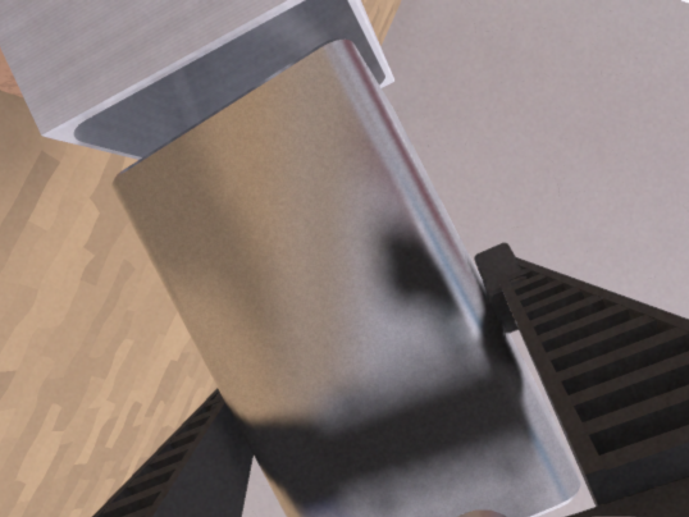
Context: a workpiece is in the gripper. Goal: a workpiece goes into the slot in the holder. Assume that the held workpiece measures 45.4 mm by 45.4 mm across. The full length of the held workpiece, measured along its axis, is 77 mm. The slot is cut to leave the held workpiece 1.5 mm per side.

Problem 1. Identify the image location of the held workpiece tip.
[271, 139]

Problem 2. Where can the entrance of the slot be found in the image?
[254, 104]

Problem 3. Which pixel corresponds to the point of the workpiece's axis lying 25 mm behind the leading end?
[332, 255]

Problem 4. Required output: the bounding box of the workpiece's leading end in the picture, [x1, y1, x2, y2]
[105, 31, 390, 205]

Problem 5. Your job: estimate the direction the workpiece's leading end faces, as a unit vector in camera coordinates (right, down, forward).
[-0.46, -0.89, -0.02]

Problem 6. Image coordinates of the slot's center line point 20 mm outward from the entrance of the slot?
[298, 201]

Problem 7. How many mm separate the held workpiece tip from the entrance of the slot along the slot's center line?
7.1 mm

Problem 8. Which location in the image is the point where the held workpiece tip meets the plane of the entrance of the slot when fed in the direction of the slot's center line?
[256, 105]

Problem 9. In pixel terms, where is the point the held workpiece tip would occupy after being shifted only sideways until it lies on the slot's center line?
[270, 138]

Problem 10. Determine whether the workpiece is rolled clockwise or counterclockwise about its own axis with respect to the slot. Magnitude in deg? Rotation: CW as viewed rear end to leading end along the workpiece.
1° counterclockwise

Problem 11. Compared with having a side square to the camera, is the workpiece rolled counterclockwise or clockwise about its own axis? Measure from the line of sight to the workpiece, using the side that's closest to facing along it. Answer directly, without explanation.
counterclockwise

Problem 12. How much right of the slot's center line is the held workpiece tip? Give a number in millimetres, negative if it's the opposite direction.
0.2

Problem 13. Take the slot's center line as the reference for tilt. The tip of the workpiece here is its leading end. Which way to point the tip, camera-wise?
Toward the camera.

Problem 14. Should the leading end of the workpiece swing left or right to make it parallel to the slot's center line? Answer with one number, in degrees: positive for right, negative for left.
4

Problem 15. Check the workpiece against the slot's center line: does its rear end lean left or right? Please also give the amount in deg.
4° right
